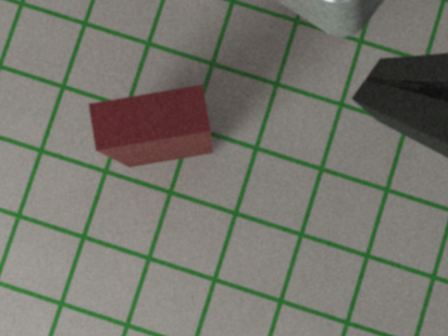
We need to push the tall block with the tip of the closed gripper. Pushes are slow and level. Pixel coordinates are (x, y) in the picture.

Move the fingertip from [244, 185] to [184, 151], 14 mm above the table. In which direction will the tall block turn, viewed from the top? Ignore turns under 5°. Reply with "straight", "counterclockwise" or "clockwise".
counterclockwise
